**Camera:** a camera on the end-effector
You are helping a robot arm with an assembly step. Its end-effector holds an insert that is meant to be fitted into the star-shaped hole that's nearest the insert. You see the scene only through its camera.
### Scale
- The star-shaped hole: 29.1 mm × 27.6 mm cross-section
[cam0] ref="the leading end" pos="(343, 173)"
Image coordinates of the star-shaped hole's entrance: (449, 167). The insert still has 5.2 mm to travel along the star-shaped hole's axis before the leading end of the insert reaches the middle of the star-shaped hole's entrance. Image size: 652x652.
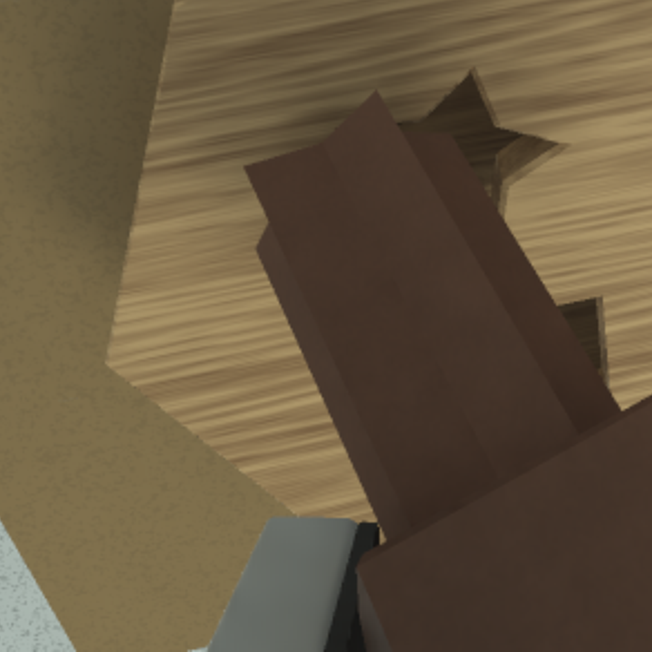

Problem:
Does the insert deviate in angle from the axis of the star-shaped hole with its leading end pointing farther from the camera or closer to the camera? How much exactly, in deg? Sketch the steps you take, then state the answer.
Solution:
If it were straight, the insert would be seen about 40° from end-on
It's seen about 56° from end-on
Its tail end leans 56 - 40 = 16° farther from the camera, so its leading end points closer to the camera
Final answer: 16° closer

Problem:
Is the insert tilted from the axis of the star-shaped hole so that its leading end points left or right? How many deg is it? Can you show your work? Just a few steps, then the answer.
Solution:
Leading end at (343, 173)
50 mm back along its center line: (534, 533)
If it were straight, that would be at (356, 535)
The difference has a component of 179.8 px right
At about 10.67 px/mm, that's 179.8 / 10.67 = 16.9 mm
Its tail end leans asin(16.9 / 50) = 20° that way, so its leading end points left
Final answer: 20° left

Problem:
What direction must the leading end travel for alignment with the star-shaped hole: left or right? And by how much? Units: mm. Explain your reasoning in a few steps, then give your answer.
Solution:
Leading end at (343, 173), star-shaped hole at (449, 167)
Gap along the axis ≈ 5.2 mm
Pushed straight in, it lands at (342, 147)
Its miss has a component of 104.8 px left
Scale that way ≈ 7.69 px/mm
Offset = 104.8 / 7.69 = 13.6 mm
Final answer: 13.6 mm right

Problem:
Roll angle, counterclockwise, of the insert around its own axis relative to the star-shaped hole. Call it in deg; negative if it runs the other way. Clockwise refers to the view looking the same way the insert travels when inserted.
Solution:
-6

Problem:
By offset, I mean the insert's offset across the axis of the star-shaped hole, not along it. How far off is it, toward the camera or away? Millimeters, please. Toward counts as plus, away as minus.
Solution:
+5.7 mm

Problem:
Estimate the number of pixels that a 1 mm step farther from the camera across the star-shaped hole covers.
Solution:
5.7

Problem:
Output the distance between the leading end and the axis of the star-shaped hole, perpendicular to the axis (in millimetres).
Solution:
14.8
